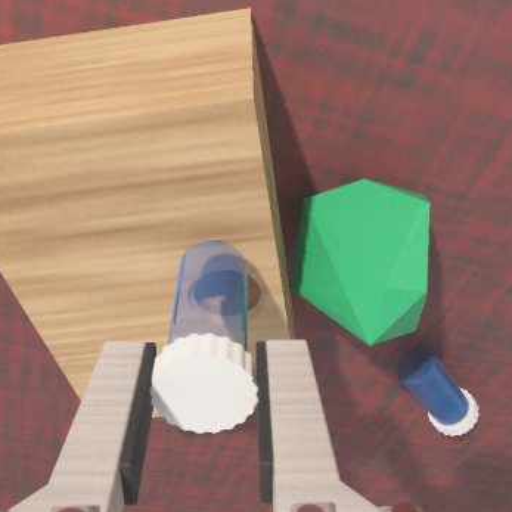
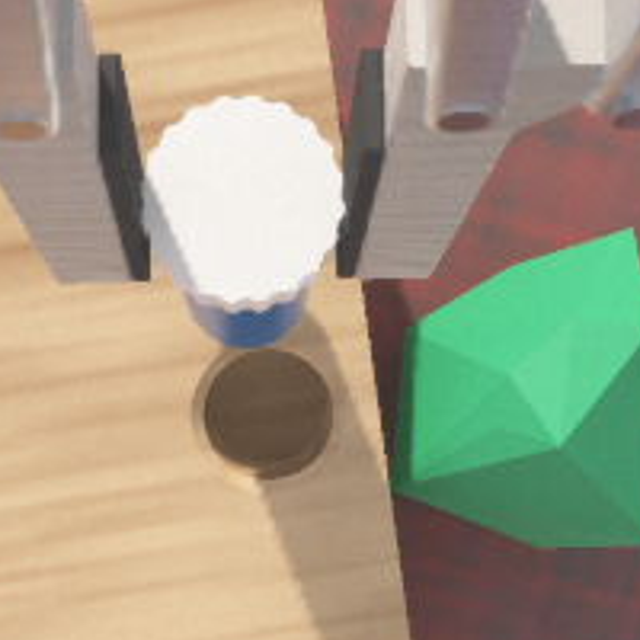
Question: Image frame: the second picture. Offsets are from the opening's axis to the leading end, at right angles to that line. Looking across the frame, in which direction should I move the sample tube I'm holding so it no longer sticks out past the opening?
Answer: To the right.

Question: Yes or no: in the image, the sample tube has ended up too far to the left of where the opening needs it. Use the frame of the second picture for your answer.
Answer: Yes

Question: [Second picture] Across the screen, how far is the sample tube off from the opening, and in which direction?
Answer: 3.7 mm to the left

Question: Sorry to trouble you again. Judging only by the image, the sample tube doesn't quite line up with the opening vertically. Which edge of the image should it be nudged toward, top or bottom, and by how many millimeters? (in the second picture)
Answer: Bottom, 20.6 mm

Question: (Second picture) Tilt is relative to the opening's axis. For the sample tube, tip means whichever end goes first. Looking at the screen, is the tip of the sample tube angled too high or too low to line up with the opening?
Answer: Too low
